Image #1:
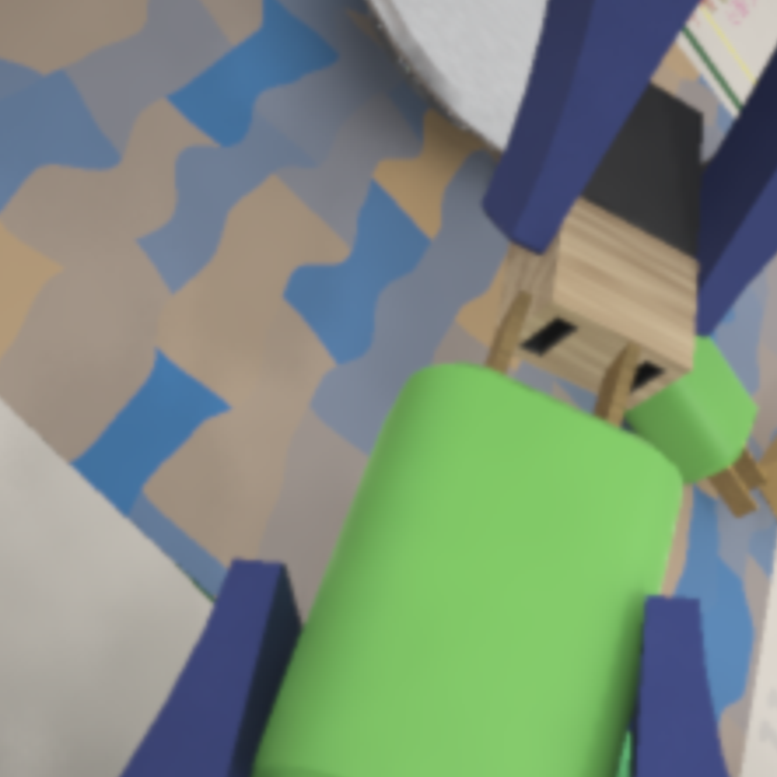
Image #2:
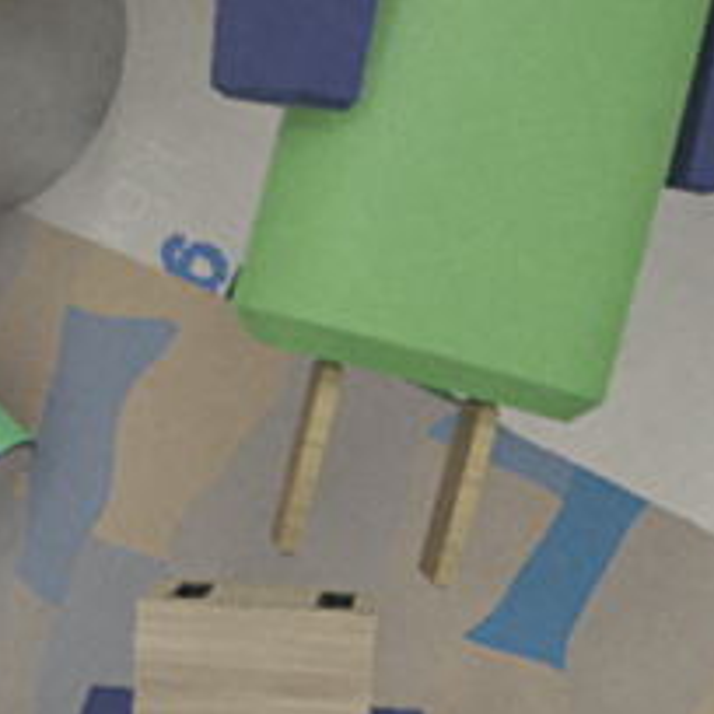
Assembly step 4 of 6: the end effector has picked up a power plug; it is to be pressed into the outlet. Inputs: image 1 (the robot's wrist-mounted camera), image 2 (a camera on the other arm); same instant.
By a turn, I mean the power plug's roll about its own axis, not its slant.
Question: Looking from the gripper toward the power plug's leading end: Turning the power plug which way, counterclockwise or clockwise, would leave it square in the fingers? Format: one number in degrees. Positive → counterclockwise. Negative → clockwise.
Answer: 22
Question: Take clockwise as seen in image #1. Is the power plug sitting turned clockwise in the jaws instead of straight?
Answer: yes
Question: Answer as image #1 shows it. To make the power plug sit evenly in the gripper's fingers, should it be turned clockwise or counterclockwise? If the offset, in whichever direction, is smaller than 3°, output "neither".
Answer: counterclockwise
